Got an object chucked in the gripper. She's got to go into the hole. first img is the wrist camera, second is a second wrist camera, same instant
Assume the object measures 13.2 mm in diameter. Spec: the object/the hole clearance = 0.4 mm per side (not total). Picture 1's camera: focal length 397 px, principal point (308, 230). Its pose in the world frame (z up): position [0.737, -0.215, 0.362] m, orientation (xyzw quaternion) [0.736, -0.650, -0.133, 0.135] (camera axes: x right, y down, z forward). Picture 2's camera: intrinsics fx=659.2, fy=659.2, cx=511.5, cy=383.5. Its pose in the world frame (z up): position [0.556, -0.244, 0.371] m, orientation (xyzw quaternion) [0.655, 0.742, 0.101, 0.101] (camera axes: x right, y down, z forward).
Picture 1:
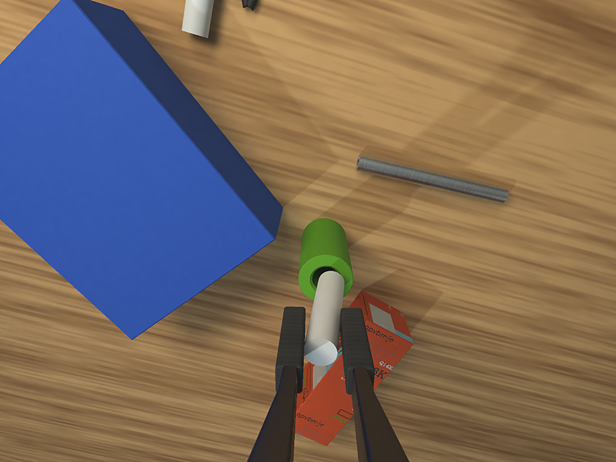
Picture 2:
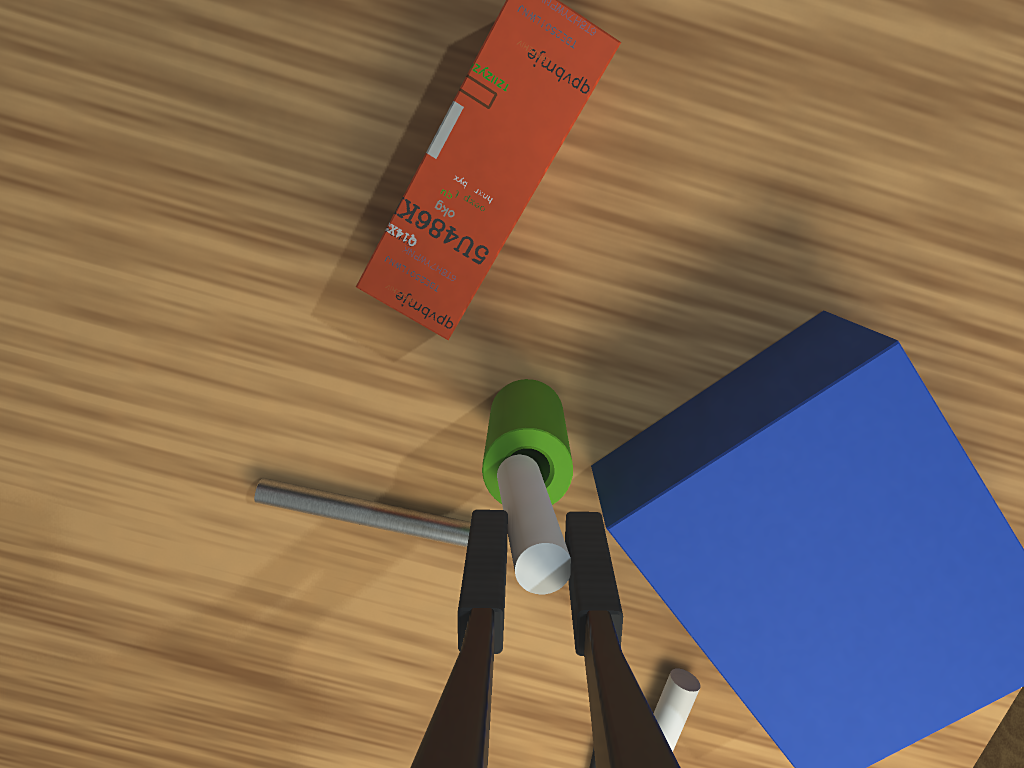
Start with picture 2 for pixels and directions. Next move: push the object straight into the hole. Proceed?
No. Tilt the object's tail end 7 degrees to the left, pivoting on its leading end. Move the object 0.0028 m to the right. Then slide it straight in.
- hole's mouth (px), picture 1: (325, 280)
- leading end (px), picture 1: (331, 282)
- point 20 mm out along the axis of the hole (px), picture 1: (326, 301)
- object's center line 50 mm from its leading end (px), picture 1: (321, 346)
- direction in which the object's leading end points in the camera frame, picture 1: [0.13, -0.38, 0.91]
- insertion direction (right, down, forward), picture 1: [0.02, -0.37, 0.93]
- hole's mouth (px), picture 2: (527, 471)
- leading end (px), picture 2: (518, 474)
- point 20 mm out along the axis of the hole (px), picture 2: (527, 500)
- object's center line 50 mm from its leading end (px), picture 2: (541, 561)
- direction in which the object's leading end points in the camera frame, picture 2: [-0.10, -0.27, 0.96]
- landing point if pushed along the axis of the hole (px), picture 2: (518, 471)
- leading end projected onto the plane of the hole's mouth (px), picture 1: (331, 279)
